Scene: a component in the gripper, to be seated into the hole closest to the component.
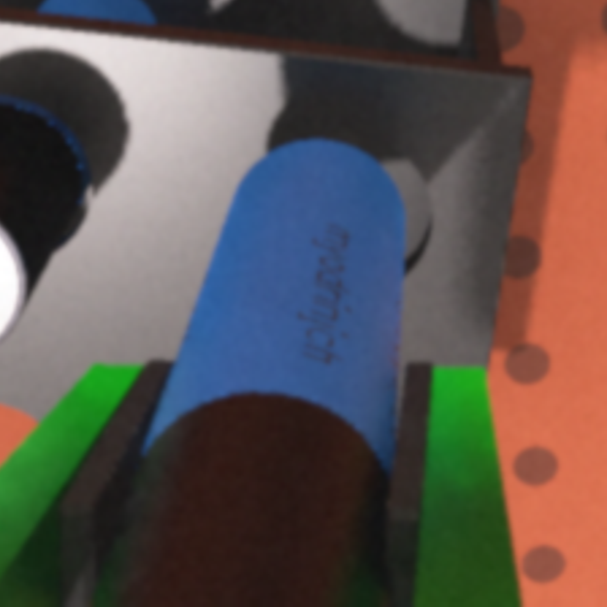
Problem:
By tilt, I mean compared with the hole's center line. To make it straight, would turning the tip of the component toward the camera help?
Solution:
Yes
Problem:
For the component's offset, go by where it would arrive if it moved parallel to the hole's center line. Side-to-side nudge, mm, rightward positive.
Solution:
2.3 mm
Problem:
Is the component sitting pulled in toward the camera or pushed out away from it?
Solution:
Pulled in toward the camera, 4.3 mm.
